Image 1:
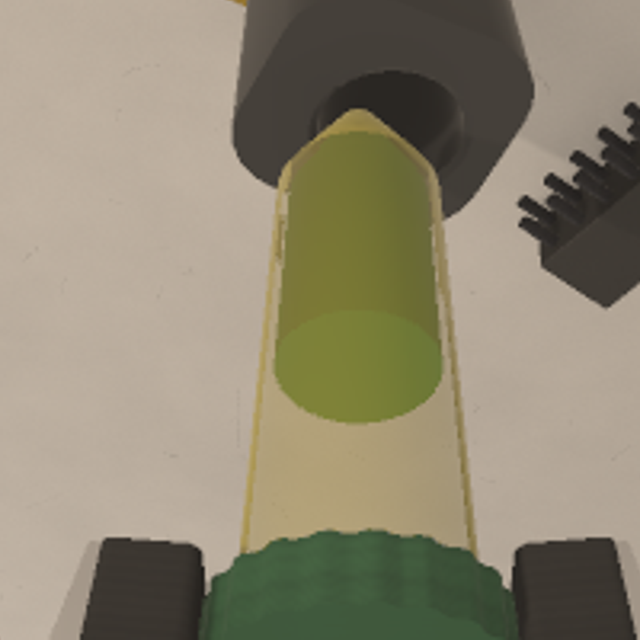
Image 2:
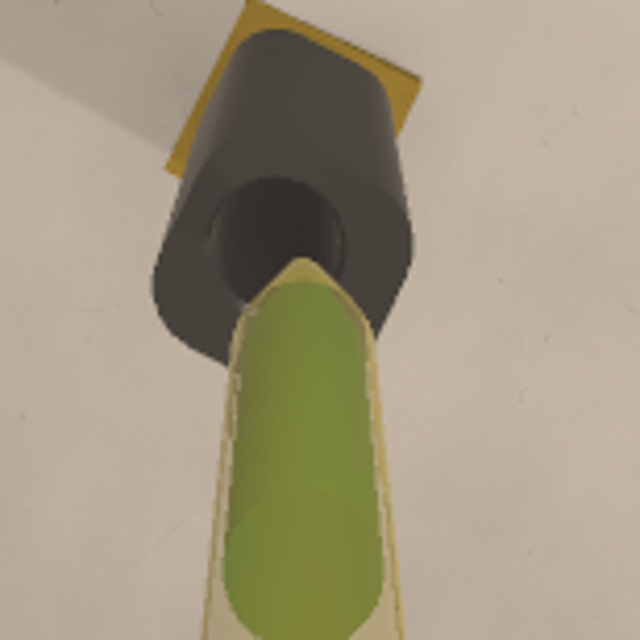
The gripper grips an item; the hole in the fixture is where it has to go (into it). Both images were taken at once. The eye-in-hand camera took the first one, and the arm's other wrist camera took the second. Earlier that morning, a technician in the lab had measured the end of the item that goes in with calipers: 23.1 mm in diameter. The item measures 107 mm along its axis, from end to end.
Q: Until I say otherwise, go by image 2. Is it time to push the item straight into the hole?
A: Not yet. Swing the item's rear end 3 degrees toward the camera, pivoting on its tip. Shift the item 5 mm left and 3 mm toward the camera. Then push it straight in.
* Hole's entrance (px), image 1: (390, 134)
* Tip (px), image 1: (358, 124)
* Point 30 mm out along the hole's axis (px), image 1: (400, 250)
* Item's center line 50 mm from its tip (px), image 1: (358, 323)
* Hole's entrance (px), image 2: (275, 246)
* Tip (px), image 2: (303, 273)
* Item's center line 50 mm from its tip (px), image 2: (303, 508)
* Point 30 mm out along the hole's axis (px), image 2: (265, 351)
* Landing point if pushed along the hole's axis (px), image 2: (303, 267)
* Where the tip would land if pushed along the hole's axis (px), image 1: (358, 117)
